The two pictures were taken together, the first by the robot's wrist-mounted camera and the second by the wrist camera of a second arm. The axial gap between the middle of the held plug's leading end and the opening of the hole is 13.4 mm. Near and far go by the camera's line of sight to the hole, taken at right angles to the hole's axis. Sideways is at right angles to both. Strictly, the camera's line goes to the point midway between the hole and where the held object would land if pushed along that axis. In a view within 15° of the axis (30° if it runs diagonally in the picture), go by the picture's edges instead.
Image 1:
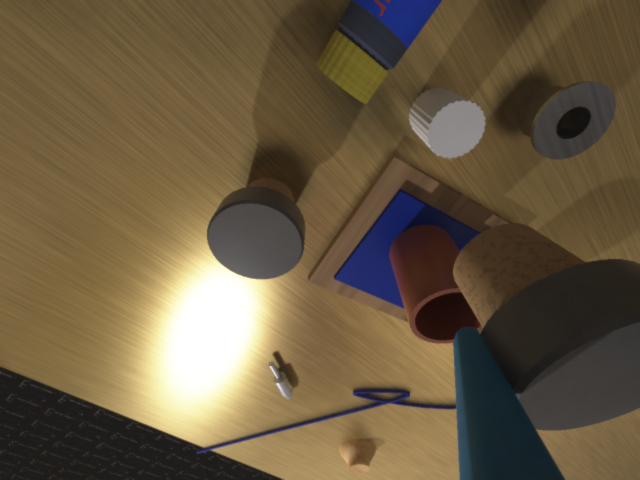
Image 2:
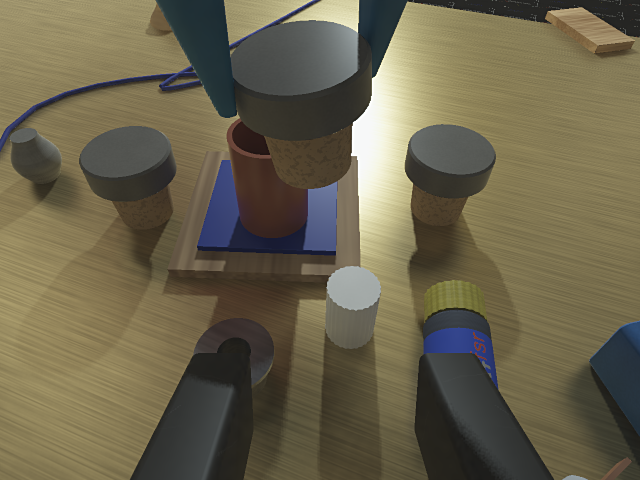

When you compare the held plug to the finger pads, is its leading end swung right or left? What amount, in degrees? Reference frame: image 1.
7 deg left
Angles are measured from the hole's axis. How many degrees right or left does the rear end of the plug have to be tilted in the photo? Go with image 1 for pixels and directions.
6° left.
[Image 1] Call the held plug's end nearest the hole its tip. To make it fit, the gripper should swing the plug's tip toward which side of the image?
Right
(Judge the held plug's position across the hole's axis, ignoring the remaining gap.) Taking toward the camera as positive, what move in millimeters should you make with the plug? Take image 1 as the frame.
-32.6 mm
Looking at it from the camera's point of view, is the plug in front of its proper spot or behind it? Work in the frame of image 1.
front
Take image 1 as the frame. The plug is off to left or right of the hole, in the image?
Right
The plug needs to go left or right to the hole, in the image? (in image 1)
Left
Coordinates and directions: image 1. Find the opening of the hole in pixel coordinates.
(450, 317)
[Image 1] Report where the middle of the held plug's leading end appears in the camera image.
(495, 260)
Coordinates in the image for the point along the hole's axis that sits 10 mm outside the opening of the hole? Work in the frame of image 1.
(460, 339)
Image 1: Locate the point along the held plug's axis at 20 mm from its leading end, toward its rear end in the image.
(547, 314)
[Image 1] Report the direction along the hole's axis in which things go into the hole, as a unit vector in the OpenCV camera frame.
[0.01, -0.56, 0.83]
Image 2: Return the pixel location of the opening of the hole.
(267, 133)
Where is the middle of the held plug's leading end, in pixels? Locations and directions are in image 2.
(313, 161)
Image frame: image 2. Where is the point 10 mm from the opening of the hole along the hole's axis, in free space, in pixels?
(265, 110)
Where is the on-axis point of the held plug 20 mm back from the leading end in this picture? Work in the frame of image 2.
(305, 108)
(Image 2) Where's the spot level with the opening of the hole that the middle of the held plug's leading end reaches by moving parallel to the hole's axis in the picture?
(312, 192)
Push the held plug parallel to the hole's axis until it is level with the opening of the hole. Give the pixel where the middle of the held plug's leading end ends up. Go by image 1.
(476, 234)
